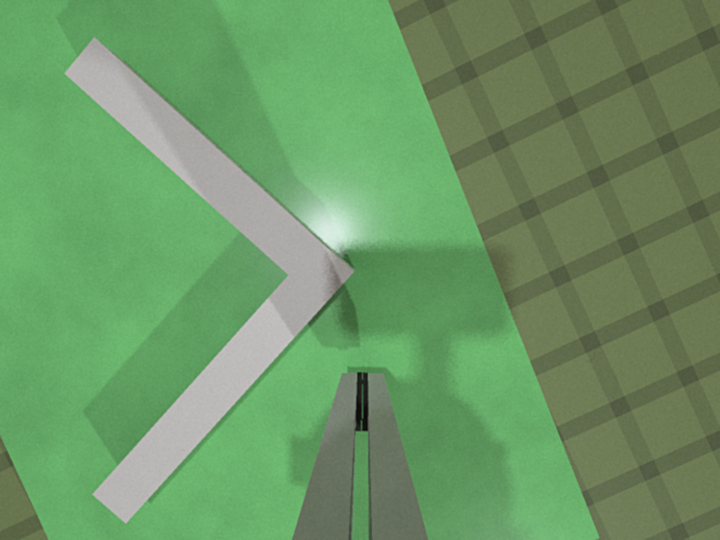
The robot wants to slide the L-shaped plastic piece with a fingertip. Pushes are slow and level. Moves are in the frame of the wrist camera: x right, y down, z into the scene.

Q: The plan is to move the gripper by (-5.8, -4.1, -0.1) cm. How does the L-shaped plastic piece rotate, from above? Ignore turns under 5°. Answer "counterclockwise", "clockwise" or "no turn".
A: no turn

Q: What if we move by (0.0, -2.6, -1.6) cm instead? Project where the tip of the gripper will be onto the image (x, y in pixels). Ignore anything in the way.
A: (362, 335)

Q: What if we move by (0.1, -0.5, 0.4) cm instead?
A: (365, 370)
